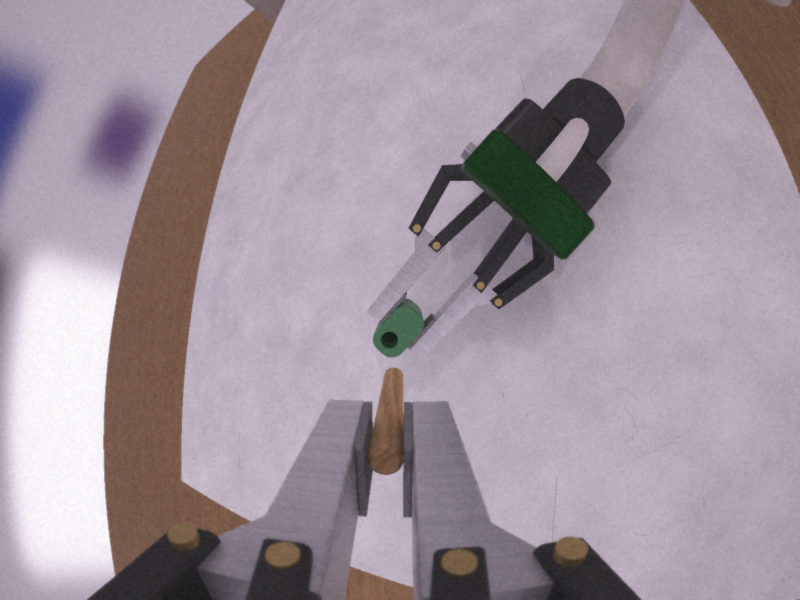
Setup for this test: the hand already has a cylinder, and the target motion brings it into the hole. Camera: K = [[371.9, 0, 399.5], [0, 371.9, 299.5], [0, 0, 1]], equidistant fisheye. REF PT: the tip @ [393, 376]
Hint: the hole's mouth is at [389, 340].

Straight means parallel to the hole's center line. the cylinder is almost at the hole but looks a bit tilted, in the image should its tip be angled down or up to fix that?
its tip should be angled up.

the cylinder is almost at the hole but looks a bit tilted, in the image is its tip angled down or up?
its tip is angled down.
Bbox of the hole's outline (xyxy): [381, 332, 398, 348]
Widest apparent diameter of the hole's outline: 17 px
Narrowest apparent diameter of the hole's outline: 16 px
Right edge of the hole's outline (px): [398, 340]
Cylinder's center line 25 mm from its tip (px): [392, 393]
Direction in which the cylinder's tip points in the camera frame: [0.01, -0.04, 1.00]

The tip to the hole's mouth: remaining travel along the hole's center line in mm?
Can't tell exactly when looking along the axis: probably 62 to 85 mm. A look from the side would help.
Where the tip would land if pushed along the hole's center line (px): [396, 340]
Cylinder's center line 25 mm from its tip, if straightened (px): [391, 398]
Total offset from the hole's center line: 4 mm
